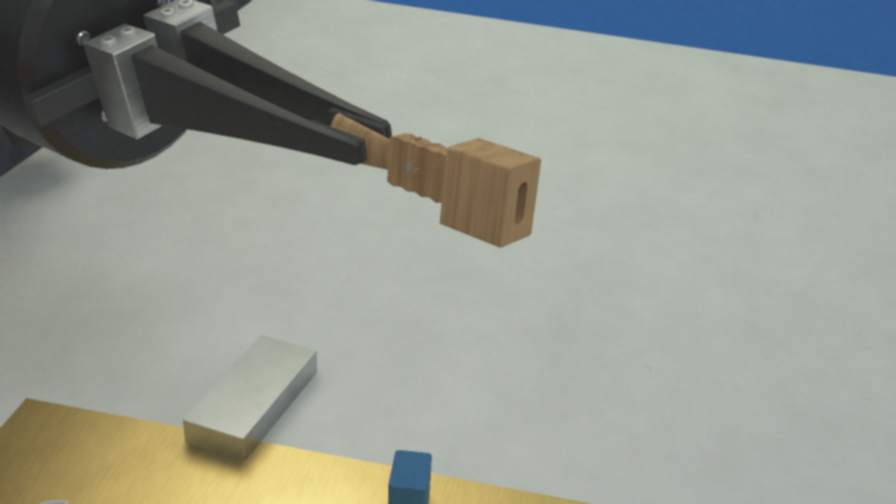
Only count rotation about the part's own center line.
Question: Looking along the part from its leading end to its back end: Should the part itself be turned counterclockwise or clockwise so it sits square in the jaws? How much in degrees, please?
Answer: 16 degrees counterclockwise
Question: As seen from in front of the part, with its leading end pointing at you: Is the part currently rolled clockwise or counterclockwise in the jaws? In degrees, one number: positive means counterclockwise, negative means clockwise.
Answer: -16
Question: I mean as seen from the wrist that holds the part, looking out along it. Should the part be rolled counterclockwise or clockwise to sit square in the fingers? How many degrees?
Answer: 16 degrees clockwise
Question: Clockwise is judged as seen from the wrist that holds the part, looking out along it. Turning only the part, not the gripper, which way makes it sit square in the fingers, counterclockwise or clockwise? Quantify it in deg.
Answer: 16 degrees clockwise
